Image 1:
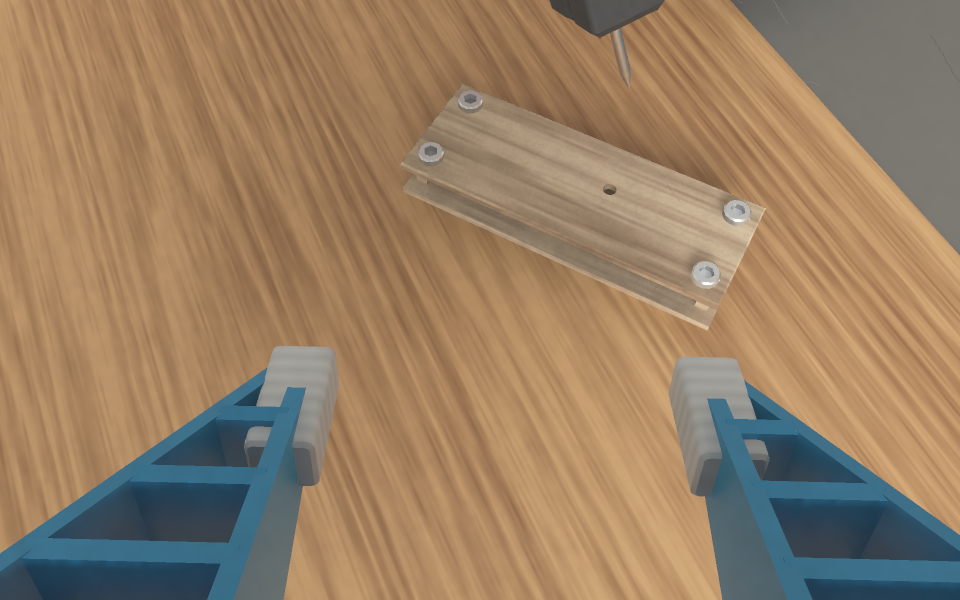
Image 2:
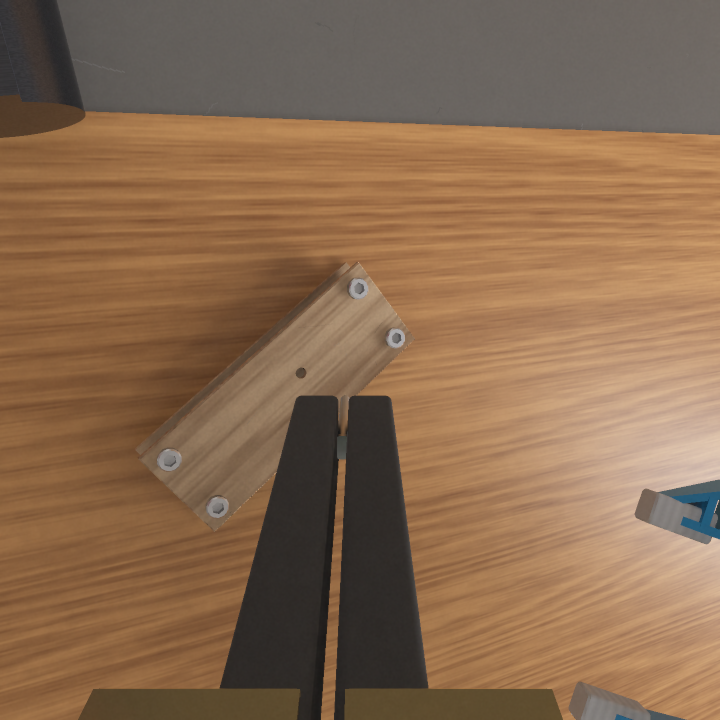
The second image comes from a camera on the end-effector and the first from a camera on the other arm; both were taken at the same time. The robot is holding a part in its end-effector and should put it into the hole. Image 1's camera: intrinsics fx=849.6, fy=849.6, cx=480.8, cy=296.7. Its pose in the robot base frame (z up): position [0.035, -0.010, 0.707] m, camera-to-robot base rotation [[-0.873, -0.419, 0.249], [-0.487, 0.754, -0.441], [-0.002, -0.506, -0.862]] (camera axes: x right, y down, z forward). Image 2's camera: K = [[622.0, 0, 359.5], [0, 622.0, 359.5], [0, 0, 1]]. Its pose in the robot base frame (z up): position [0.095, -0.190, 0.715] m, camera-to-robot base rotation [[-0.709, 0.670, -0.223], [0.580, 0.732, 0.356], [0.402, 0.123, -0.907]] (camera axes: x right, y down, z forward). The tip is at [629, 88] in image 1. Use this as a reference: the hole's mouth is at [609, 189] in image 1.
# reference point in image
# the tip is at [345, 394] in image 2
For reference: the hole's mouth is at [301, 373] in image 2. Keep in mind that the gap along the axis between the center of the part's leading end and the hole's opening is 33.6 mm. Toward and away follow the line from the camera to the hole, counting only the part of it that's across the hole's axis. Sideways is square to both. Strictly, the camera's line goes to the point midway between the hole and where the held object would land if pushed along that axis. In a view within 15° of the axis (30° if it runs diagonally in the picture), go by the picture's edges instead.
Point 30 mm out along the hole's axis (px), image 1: [628, 100]
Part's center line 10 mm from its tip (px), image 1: [618, 43]
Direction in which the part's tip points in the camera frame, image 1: [0.32, 0.72, 0.62]
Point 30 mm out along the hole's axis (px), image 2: [339, 390]
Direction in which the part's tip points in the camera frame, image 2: [0.00, -0.31, 0.95]
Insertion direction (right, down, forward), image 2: [-0.40, -0.12, 0.91]
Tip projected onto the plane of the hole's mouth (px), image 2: [301, 374]
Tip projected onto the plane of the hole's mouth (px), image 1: [608, 190]

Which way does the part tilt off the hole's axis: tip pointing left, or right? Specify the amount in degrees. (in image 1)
22 degrees right

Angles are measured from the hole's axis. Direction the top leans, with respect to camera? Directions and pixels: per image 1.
Away from the camera.

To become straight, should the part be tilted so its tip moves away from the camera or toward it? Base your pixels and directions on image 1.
It should be tilted so its tip moves away from the camera.

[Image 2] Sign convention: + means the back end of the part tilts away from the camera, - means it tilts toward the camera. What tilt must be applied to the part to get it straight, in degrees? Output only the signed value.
+17
